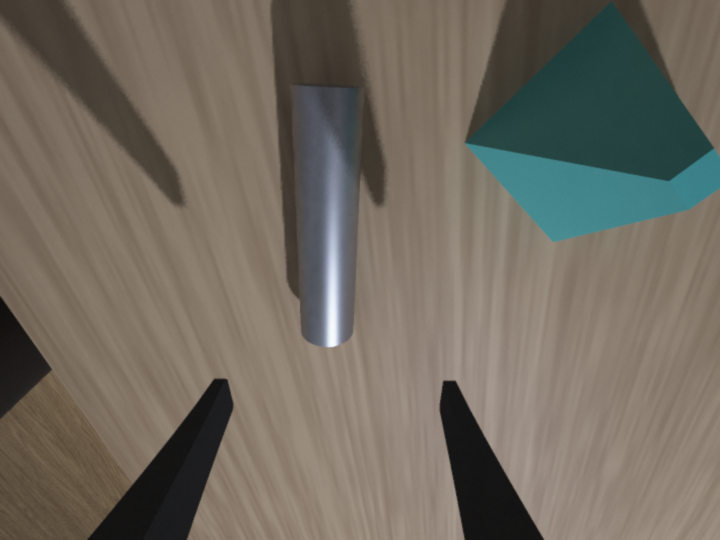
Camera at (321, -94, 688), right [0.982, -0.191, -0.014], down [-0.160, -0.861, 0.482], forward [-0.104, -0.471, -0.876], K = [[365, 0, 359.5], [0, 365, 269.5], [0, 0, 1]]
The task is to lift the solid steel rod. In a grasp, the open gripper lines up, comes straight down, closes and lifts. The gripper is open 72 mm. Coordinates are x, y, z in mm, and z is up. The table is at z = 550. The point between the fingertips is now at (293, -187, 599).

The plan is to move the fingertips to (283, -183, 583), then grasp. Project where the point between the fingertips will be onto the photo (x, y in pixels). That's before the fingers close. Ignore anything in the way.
(310, 355)

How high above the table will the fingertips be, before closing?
33 mm

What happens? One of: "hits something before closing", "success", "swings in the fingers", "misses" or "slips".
misses
